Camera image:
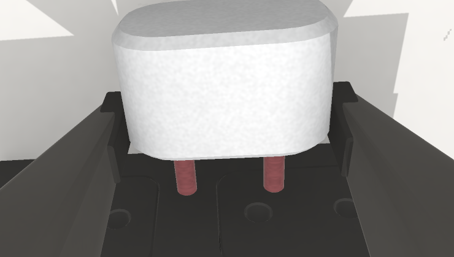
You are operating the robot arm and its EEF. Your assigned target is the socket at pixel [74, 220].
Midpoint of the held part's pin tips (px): (230, 189)
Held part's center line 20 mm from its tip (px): (226, 109)
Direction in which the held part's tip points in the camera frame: [0.08, 0.85, 0.52]
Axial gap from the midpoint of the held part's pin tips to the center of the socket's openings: 2.4 mm
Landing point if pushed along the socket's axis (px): (230, 197)
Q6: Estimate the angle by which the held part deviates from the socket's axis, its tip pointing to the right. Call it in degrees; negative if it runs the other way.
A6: 0
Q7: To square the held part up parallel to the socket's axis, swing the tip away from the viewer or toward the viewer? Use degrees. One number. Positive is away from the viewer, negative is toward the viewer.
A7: 4
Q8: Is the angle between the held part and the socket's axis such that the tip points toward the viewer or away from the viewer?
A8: Toward
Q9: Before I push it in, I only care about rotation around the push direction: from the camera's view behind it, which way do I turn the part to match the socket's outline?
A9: Counterclockwise
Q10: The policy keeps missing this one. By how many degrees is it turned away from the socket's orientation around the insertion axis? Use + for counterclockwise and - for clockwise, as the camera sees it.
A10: -2°
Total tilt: 4°
